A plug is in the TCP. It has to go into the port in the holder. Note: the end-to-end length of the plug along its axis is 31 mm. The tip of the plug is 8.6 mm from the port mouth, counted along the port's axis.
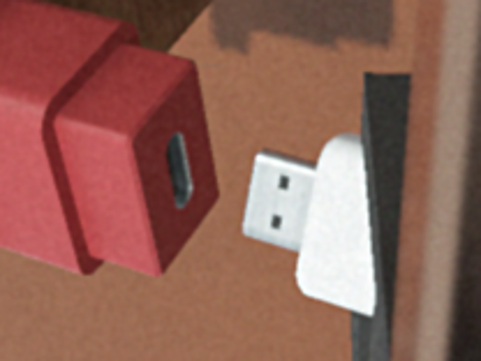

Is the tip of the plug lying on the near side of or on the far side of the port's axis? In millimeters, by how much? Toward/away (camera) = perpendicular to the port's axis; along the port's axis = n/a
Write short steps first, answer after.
Tip at x=253, y=190, port at x=178, y=171
Gap along the axis ≈ 8.6 mm
Pushed straight in, it lands at x=172, y=167
Its miss has a component of 7.2 px to the near side
Scale that way ≈ 4.9 px/mm
Offset = 7.2 / 4.9 = 1.5 mm
Answer: Near side, 1.5 mm
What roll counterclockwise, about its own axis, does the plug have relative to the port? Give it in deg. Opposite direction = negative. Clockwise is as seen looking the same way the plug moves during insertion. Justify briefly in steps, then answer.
Across its tip, its midline runs from x=245, y=233 to x=262, y=147
Matched to the port, that would run from x=258, y=222 to x=248, y=157
So it's rolled about 35° clockwise
Answer: -35
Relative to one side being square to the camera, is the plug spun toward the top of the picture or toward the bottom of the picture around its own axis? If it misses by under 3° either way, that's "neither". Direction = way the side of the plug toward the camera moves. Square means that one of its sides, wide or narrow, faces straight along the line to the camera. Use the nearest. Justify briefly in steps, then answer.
Across its tip, its midline runs from x=245, y=233 to x=262, y=147
Square to the camera, that would run from x=240, y=234 to x=266, y=147
So it's rolled about 14° toward the bottom of the picture
Answer: Down
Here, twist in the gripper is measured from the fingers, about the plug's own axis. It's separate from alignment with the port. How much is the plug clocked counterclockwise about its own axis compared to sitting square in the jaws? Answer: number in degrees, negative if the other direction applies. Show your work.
Across its tip, its midline runs from x=245, y=233 to x=262, y=147
Square in the fingers, that would run from x=253, y=228 to x=254, y=151
So it's rolled about 21° clockwise
Answer: -21
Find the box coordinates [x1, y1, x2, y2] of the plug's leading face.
[241, 146, 266, 234]
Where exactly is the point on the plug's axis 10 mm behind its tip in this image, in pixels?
x=353, y=220
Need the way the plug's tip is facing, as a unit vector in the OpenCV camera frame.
[-0.88, -0.24, 0.41]
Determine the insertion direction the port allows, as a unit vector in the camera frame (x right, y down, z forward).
[-0.88, -0.23, 0.41]
